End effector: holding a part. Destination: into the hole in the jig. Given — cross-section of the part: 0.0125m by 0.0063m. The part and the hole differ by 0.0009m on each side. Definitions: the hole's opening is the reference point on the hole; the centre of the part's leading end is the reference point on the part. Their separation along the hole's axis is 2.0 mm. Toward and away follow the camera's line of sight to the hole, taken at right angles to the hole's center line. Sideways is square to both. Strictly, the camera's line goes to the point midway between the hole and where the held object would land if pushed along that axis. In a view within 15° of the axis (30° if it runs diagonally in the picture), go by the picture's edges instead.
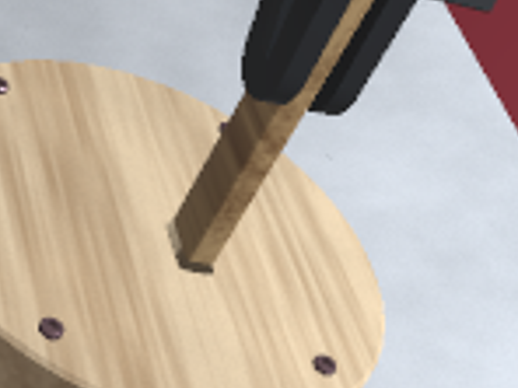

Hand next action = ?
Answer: It's lined up and straight, so guide it straight in.

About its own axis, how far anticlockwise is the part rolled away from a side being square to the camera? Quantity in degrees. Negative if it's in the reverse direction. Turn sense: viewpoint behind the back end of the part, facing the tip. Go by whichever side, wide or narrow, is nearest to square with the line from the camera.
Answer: 33

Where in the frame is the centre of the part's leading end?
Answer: (193, 241)

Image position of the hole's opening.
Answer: (189, 247)

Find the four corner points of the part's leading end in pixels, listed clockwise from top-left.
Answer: (172, 217), (199, 222), (214, 265), (186, 260)

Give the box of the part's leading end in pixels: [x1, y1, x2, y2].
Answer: [172, 217, 214, 265]

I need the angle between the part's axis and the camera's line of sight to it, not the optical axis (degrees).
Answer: 55

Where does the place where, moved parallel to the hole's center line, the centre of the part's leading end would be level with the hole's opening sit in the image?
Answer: (189, 247)
